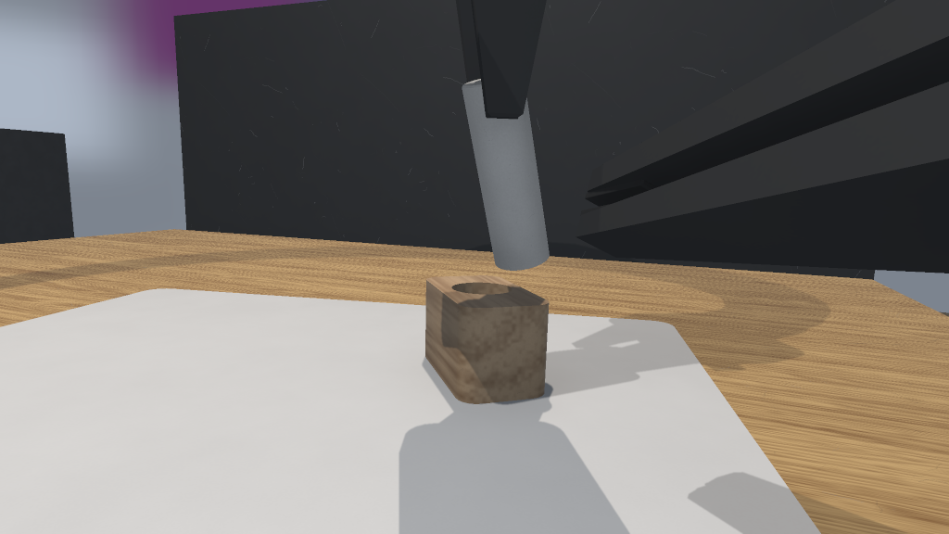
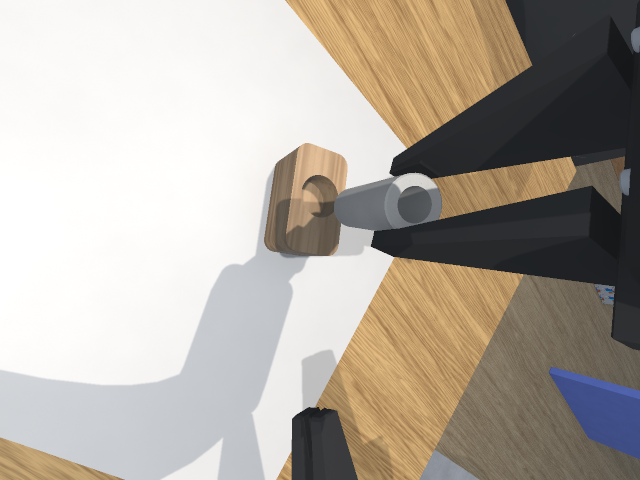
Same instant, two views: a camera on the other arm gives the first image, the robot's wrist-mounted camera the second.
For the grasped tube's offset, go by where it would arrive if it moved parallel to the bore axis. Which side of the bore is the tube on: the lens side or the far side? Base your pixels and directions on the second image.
the far side
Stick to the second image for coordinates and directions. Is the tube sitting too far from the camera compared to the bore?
Yes
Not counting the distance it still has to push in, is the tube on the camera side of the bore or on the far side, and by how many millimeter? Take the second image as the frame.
On the far side, 13.5 mm.
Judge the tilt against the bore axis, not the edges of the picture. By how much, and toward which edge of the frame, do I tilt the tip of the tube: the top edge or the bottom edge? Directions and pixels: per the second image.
2.1° toward the bottom edge
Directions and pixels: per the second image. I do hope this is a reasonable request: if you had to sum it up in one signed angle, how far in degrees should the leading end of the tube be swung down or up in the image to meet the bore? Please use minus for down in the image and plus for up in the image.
-2.1°
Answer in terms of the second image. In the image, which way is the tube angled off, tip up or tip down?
Tip up
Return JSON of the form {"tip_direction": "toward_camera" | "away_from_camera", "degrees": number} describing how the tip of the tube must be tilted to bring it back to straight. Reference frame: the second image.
{"tip_direction": "toward_camera", "degrees": 19.4}
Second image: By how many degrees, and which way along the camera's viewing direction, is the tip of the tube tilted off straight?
19.4° away from the camera
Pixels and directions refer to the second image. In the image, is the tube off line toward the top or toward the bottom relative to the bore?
Toward the bottom
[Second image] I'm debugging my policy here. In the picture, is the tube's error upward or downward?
Downward
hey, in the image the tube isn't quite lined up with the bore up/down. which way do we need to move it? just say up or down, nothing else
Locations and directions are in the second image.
up
